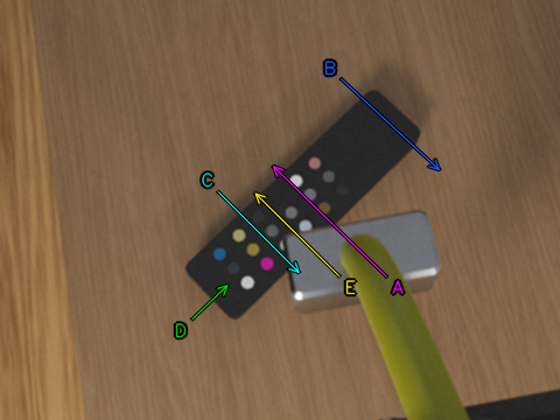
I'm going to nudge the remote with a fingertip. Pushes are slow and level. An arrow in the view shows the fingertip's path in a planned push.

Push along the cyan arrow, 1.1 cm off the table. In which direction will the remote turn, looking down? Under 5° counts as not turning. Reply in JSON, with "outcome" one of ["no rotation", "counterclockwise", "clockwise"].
{"outcome": "counterclockwise"}
